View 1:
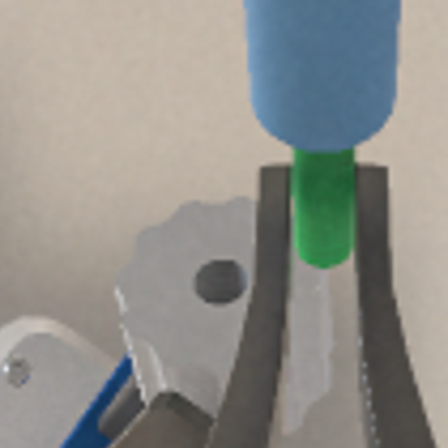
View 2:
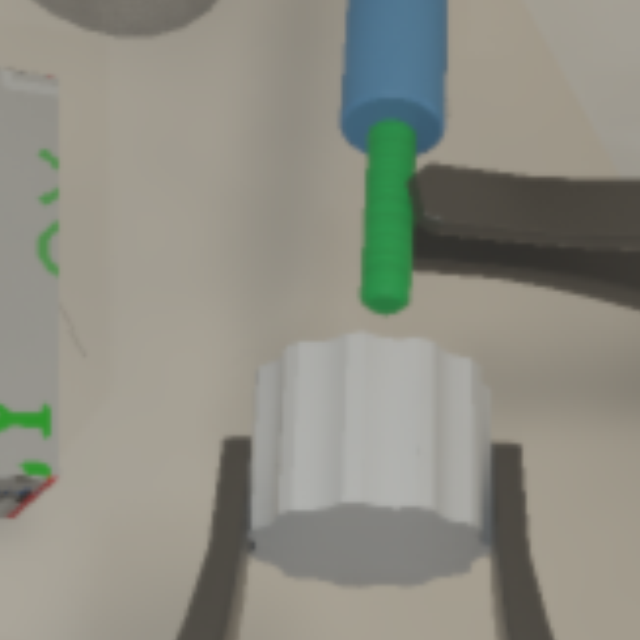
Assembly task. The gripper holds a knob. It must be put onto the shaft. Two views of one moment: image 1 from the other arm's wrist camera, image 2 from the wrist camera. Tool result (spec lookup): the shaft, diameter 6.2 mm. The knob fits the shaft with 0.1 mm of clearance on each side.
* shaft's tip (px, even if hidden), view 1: (324, 248)
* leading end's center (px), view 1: (221, 281)
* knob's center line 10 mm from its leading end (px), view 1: (229, 327)
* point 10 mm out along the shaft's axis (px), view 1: (324, 295)
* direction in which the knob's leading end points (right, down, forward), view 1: [-0.05, -0.57, -0.82]
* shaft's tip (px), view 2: (385, 305)
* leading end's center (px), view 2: (372, 388)
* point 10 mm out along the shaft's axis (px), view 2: (382, 377)
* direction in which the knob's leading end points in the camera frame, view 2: [0.01, -0.93, 0.38]
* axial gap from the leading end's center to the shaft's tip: 19.9 mm
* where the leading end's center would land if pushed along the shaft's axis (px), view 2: (378, 234)
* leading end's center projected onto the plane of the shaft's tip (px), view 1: (210, 187)
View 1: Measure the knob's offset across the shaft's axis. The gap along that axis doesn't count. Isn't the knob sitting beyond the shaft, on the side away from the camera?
Yes
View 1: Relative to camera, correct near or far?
Near
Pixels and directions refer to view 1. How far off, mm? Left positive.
11.7 mm
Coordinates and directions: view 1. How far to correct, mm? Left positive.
-11.7 mm
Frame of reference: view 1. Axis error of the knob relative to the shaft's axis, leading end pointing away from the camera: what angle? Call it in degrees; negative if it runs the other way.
2.9
